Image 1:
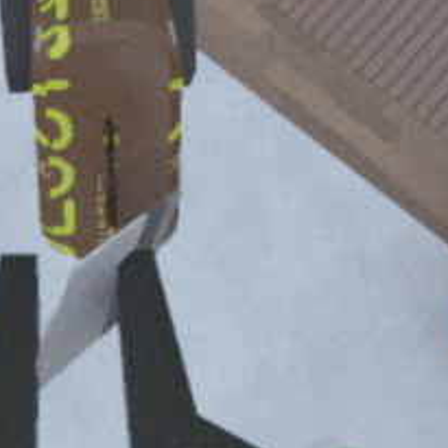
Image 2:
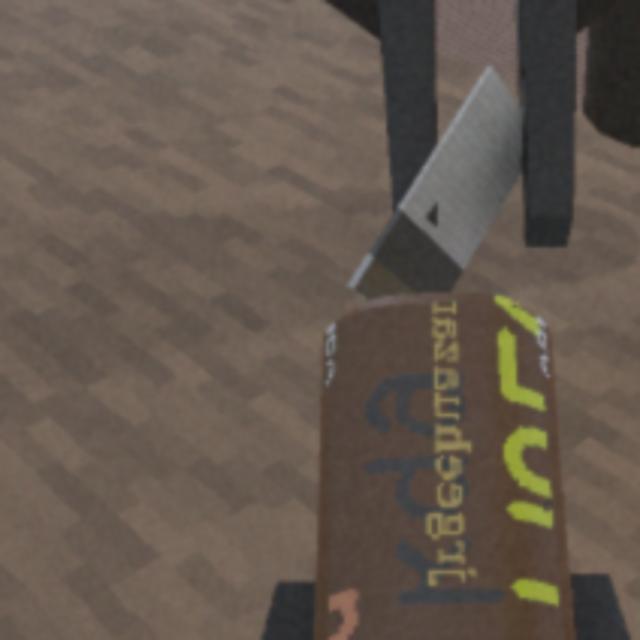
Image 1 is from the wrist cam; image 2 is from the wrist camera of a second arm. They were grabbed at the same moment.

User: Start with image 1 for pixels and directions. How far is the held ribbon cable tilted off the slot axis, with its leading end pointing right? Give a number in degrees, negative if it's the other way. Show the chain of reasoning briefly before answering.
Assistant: Leading end at (155, 248)
20 mm back along its center line: (82, 309)
If it were straight, that would be at (173, 370)
The difference has a component of 83.4 px left
At about 8.06 px/mm, that's 83.4 / 8.06 = 10.3 mm
Its tail end leans asin(10.3 / 20) = 31° that way, so its leading end points right
Answer: 31
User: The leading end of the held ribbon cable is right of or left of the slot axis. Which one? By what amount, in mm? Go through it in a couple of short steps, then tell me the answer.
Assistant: Leading end at (155, 248), slot at (111, 175)
Gap along the axis ≈ 11.8 mm
Pushed straight in, it lands at (147, 191)
Its miss has a component of 33.8 px right
Scale that way ≈ 6.61 px/mm
Offset = 33.8 / 6.61 = 5.1 mm
Answer: Right, 5.1 mm
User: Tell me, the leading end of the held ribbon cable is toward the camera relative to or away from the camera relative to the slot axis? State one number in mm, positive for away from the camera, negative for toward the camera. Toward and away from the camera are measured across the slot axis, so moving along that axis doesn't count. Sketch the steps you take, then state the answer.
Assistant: Image 1: leading end at (155, 248), slot at (111, 175)
Image 2: leading end at (385, 315), slot at (435, 399)
Let g be the gap along the axis, d the offset away from image 1's camera, and s the offset to the right in image 1
s ≈ 5.1 mm
In image 1 it looks 10.5 mm out along the axis: 0.66 g + 0.75 d - 0.02 s = 10.5
In image 2 it looks 9.5 mm out along the axis: 0.92 g - 0.39 d + 0.04 s = 9.5
Solving: g = 11.7 mm, d = 3.8 mm
Answer: 3.8
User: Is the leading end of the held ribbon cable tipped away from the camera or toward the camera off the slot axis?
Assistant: Away
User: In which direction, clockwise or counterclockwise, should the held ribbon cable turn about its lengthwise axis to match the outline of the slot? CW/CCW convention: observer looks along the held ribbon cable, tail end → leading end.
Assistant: Counterclockwise
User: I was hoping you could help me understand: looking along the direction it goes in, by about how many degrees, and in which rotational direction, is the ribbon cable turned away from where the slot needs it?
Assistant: 17° clockwise
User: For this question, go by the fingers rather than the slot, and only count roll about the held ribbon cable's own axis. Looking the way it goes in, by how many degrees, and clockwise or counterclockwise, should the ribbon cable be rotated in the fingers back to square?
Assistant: It should be rotated 23° counterclockwise back to square.
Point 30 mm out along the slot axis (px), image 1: (128, 341)
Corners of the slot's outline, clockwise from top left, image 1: (105, 119), (115, 119), (116, 228), (107, 228)
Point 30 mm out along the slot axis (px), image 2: (430, 162)
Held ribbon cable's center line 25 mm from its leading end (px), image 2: (499, 132)
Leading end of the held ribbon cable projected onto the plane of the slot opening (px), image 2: (386, 413)
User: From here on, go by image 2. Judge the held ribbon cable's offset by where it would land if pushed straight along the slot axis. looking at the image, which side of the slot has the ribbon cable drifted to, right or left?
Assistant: left
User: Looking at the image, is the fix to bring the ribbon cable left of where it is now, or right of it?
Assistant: The fix is to bring it right.
